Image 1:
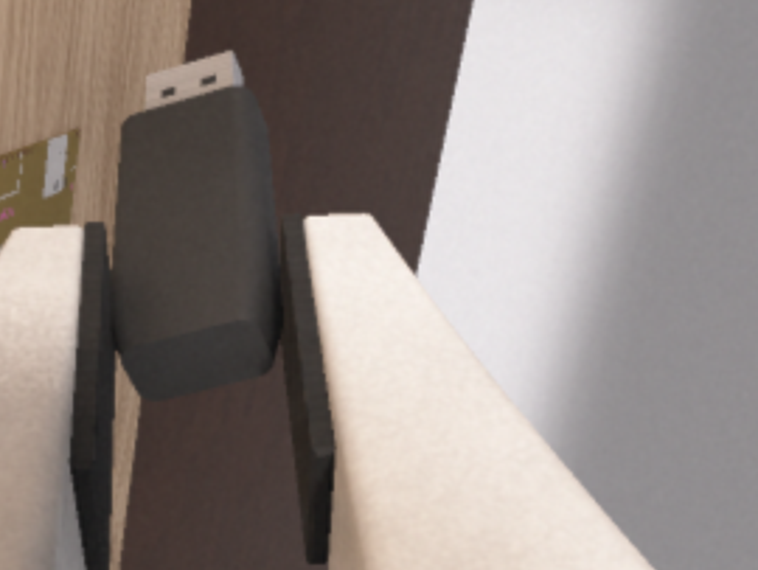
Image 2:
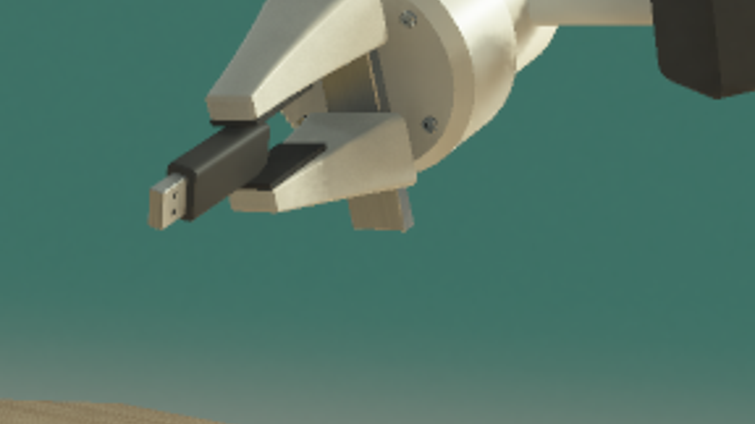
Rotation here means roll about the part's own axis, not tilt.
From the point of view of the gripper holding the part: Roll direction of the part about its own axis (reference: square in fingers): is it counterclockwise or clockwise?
counterclockwise
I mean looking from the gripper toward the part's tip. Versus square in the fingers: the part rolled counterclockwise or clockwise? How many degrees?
counterclockwise, 17.5°
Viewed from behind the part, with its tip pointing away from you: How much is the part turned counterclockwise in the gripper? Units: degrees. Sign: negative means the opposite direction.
17.5
